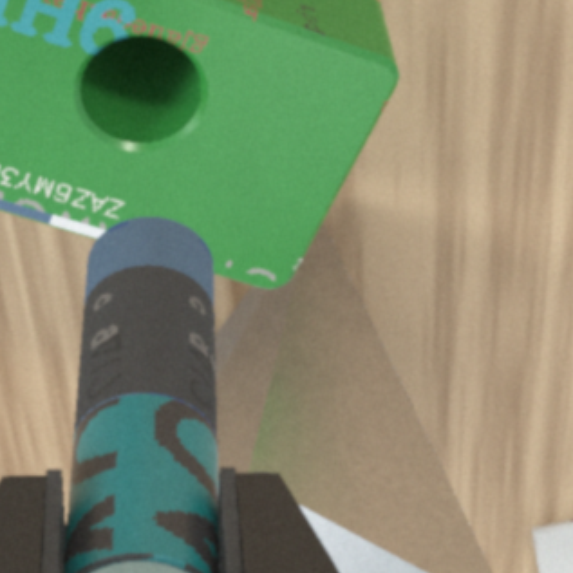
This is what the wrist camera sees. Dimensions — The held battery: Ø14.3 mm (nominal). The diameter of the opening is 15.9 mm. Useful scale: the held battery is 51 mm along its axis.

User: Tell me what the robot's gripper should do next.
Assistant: Shift the held battery 1 mm left and 1 mm closer to the camera. Then slide it straight in.
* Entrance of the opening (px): (141, 94)
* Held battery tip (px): (150, 266)
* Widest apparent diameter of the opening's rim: 122 px
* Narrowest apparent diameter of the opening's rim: 107 px
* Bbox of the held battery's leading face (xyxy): [87, 214, 213, 315]
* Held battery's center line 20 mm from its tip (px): (146, 384)
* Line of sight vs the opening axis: 30.6°
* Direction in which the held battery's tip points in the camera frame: [0.01, -0.68, 0.73]
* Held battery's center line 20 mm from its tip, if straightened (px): (152, 383)
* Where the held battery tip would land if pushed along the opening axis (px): (146, 99)
